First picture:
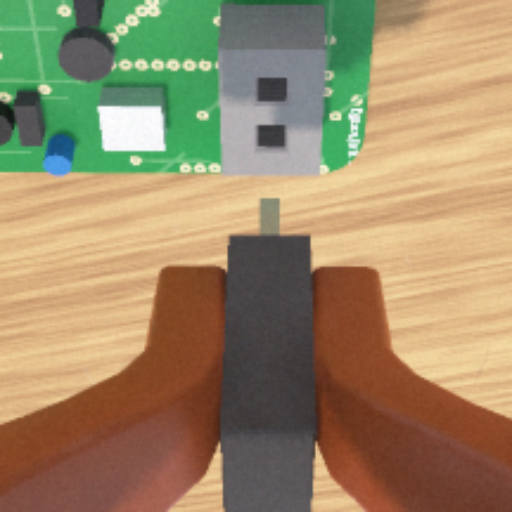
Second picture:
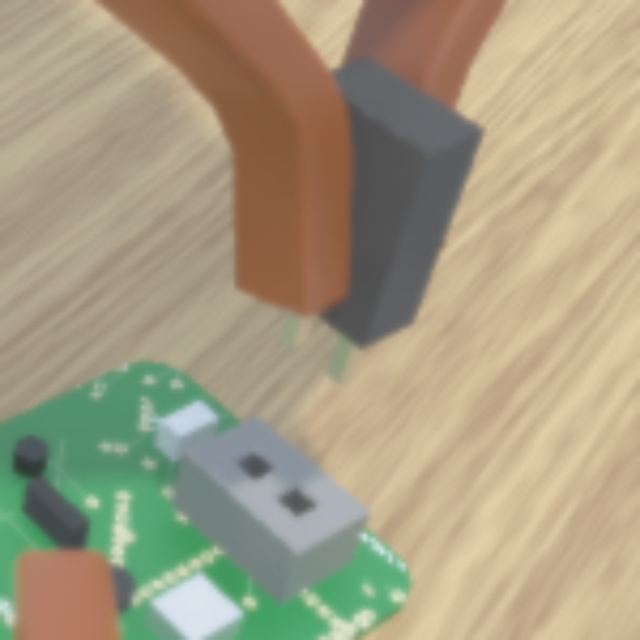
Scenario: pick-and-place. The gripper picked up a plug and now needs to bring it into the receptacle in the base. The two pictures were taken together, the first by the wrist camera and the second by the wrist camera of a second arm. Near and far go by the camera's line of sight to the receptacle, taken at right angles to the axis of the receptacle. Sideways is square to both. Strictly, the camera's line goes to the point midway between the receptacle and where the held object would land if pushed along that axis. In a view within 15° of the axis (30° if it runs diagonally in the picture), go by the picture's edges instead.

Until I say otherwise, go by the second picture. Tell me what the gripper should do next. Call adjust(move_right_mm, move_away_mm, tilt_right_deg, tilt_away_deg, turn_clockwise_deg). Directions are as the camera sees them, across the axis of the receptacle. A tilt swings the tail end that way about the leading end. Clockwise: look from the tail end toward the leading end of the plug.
adjust(0.1, 0.1, 0, 0, 0)
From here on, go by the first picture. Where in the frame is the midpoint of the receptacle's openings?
[271, 115]
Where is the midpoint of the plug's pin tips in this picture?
[269, 229]
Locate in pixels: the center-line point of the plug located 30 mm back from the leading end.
[268, 434]
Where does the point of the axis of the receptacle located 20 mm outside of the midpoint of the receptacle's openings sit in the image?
[270, 219]
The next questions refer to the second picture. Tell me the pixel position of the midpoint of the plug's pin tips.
[315, 358]
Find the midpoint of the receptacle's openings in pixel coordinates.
[276, 481]
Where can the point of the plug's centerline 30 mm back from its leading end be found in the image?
[382, 148]
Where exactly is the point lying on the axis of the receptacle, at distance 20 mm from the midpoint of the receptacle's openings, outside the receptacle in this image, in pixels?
[312, 369]
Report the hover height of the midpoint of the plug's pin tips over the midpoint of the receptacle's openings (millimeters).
21.8 mm
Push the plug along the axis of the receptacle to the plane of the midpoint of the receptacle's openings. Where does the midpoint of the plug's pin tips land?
[275, 481]
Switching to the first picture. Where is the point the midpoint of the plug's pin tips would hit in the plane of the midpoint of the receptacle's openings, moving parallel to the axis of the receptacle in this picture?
[270, 115]
